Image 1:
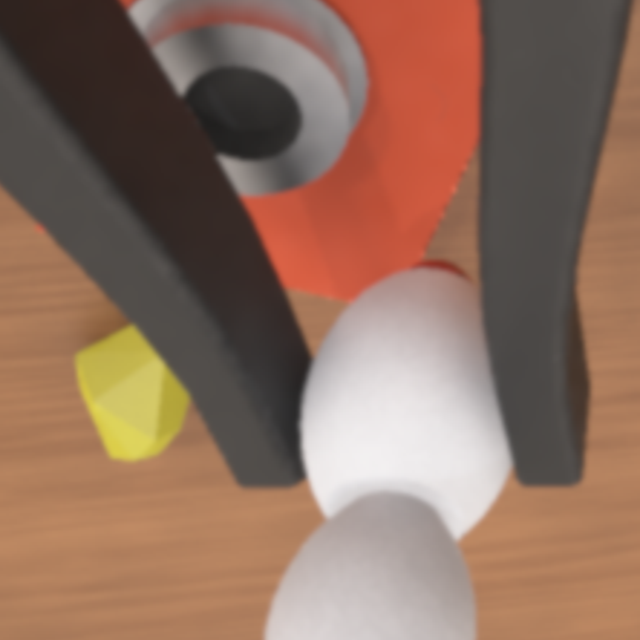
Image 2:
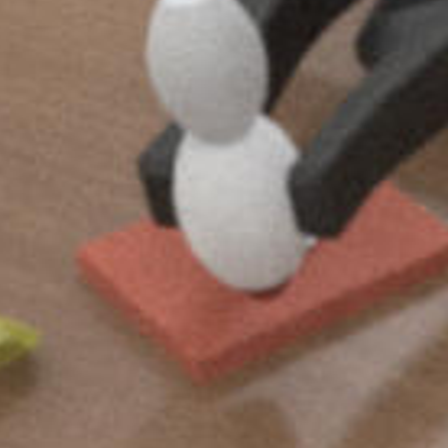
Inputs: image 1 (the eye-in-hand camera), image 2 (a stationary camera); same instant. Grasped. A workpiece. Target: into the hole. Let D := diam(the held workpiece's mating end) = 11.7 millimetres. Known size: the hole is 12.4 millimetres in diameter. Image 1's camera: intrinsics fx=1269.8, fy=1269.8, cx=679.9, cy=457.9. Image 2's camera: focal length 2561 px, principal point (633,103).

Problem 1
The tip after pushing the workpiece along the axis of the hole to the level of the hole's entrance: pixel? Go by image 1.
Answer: (439,275)

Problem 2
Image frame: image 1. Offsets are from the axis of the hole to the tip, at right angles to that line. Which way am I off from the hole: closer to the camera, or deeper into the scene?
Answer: Deeper into the scene.

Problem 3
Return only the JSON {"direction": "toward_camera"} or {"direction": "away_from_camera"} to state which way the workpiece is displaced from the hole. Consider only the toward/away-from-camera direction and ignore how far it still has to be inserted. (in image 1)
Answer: {"direction": "away_from_camera"}

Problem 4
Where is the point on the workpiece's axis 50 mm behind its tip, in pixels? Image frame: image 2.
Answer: (207,64)

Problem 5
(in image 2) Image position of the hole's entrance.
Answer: (255,196)

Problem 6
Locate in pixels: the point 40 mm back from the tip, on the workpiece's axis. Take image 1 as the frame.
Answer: (388,550)

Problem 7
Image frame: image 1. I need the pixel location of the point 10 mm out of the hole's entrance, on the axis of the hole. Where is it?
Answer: (238,175)

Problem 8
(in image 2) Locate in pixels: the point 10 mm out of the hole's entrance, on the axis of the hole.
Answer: (253,156)

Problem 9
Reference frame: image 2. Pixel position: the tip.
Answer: (268,289)

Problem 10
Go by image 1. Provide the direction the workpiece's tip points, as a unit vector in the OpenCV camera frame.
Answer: [0.02, -0.80, 0.60]

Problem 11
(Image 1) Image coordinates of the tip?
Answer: (440,280)

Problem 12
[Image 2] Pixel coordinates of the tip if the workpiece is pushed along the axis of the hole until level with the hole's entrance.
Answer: (268,293)

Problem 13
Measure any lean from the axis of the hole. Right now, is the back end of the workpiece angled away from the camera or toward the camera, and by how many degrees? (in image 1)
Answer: Away from the camera, 2.4 degrees

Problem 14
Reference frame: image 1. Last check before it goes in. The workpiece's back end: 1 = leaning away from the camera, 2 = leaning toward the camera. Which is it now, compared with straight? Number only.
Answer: 1

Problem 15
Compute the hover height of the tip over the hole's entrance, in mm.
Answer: 1 mm

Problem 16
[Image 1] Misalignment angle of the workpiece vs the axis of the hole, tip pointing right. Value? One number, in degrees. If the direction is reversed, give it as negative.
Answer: 10.7

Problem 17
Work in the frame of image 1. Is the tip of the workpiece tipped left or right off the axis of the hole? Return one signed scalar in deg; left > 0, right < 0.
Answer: -10.7

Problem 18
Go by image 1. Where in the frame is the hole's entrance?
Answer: (242,115)

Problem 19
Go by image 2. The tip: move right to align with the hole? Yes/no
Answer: No

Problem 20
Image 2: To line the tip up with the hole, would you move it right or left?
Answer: Left
